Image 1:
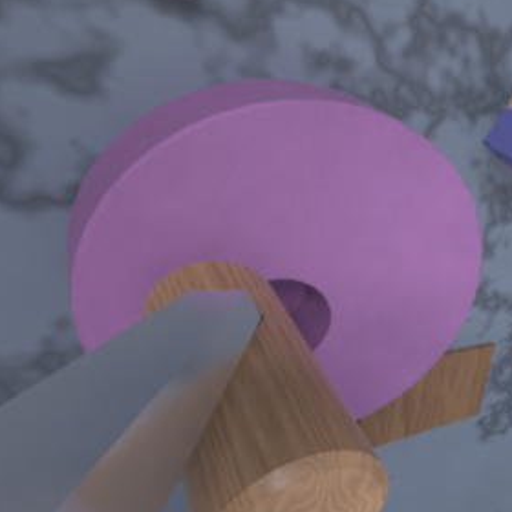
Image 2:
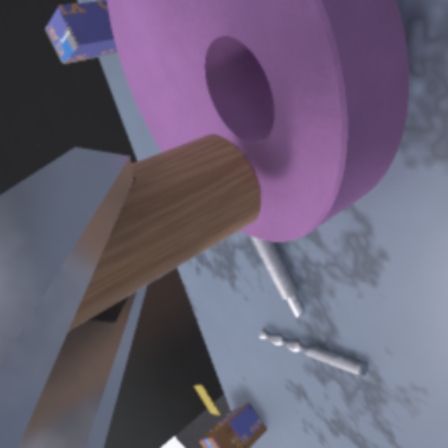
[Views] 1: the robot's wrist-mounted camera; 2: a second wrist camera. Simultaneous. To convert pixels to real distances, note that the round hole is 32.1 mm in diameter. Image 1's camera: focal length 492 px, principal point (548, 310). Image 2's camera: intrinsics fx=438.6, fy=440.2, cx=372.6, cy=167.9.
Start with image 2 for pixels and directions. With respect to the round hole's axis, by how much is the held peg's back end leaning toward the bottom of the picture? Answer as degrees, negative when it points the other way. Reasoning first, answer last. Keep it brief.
Leading end at (234, 177)
30 mm back along its center line: (133, 226)
If it were straight, that would be at (133, 225)
The difference has a component of 1.0 px toward the bottom of the picture
At about 4.06 px/mm, that's 1.0 / 4.06 = 0.2 mm
Its back end leans asin(0.2 / 30) = 0° that way
Answer: 0

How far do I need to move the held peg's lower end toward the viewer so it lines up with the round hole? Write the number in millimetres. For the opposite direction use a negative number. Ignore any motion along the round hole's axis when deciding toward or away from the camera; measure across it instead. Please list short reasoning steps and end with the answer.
Image 2: leading end at (234, 177), round hole at (237, 92)
Image 1: leading end at (212, 307), round hole at (277, 325)
Let g be the gap along the axis, d the offset away from image 2's camera, and s the offset downward in image 2
s ≈ 22.5 mm
In image 2 it looks 9.6 mm out along the axis: 0.85 g + 0.53 d - 0.05 s = 9.6
In image 1 it looks -10.9 mm out along the axis: 0.57 g - 0.51 d - 0.64 s = -10.9
Solving: g = 10.0 mm, d = 4.3 mm
Answer: 4.3
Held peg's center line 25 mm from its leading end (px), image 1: (235, 360)
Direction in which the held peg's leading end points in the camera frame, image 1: [-0.63, -0.48, 0.61]
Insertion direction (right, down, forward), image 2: [0.62, -0.38, 0.69]
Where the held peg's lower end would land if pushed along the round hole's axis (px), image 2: (261, 164)
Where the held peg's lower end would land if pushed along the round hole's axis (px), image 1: (204, 289)
